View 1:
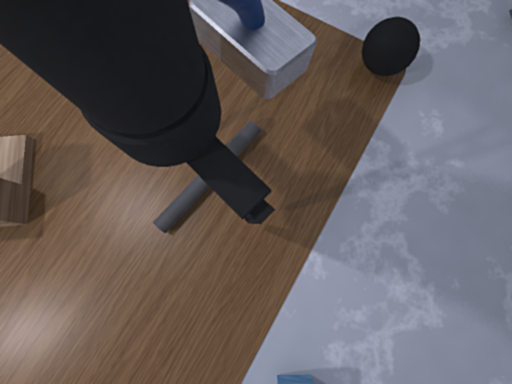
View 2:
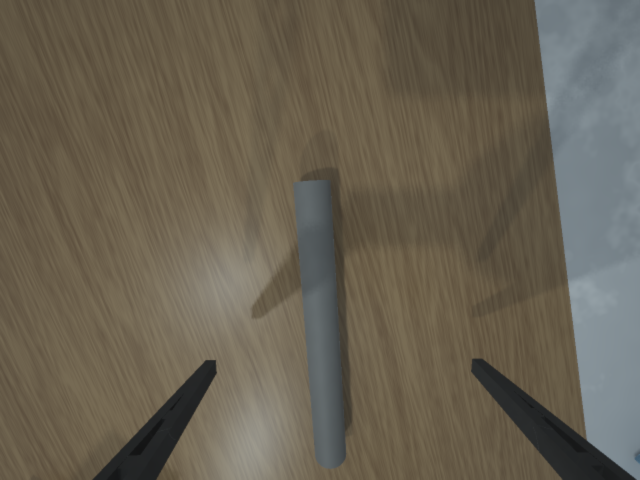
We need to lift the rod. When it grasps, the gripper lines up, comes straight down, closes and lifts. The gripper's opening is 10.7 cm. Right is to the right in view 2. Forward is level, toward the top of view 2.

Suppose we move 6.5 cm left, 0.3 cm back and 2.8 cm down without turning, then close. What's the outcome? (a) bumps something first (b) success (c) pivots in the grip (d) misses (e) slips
a

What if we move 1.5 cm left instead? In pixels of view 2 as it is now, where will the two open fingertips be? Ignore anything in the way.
(181, 366) and (436, 365)

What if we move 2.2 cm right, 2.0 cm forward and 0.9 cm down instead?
(271, 311) and (514, 310)

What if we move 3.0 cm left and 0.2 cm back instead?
(144, 370) and (399, 368)
